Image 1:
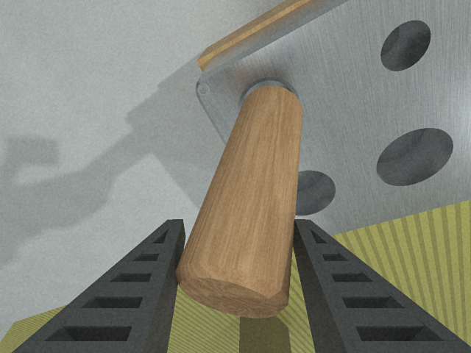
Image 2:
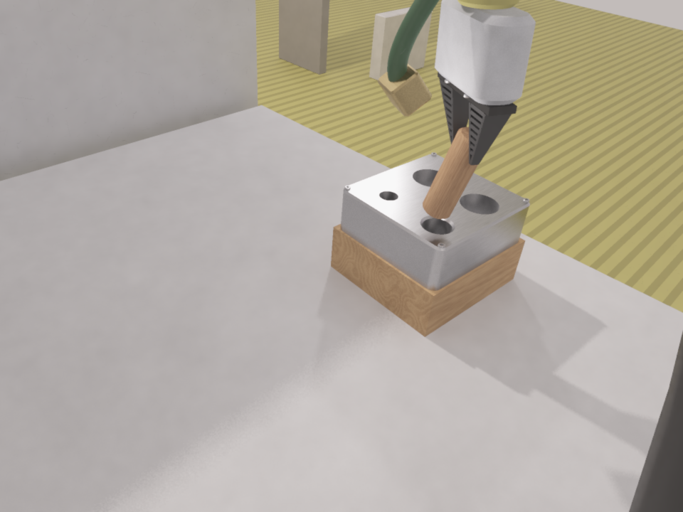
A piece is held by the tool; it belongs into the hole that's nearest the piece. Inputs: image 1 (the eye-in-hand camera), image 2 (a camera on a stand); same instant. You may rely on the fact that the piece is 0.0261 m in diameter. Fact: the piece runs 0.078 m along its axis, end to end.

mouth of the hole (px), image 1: [268, 109]
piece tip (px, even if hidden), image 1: [271, 113]
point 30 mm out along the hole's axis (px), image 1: [273, 138]
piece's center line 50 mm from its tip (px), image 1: [250, 201]
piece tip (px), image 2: [435, 210]
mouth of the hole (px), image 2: [437, 224]
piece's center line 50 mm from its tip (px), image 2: [459, 164]
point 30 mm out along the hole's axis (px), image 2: [443, 195]
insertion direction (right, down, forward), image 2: [-0.07, 0.80, 0.59]
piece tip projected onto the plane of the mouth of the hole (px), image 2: [432, 225]
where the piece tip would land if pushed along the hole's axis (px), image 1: [269, 101]

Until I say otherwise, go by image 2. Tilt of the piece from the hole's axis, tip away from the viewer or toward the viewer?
away

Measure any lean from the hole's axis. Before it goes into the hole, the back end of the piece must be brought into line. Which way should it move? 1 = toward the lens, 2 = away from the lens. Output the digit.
2

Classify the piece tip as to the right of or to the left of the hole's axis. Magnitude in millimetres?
left, 4 mm

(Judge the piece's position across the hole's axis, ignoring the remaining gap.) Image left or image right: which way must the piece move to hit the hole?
Image right

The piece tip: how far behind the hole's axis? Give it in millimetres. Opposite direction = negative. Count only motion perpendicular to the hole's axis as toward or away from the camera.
-2

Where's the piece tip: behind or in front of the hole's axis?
in front

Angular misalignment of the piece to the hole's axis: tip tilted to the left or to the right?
left

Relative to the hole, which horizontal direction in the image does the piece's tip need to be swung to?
Right

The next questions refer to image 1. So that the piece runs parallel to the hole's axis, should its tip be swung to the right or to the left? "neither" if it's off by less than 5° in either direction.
left

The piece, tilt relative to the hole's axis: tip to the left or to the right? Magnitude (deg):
right, 13.0°
